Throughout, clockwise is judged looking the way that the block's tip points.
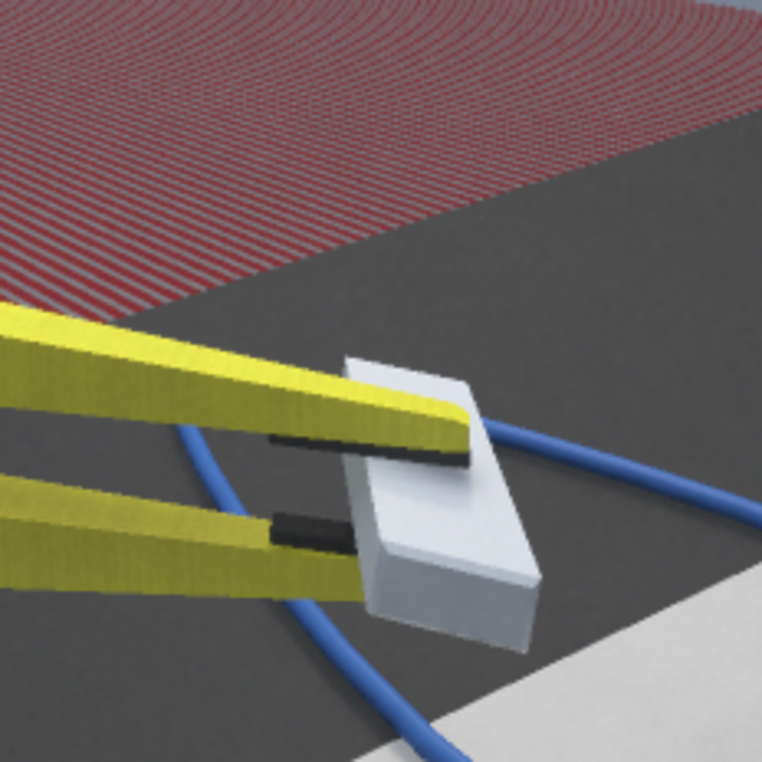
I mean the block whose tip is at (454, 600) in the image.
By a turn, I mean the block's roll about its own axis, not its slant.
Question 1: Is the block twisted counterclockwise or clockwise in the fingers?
Counterclockwise
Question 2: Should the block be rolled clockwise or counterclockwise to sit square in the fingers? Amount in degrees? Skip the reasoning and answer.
Clockwise, 9°
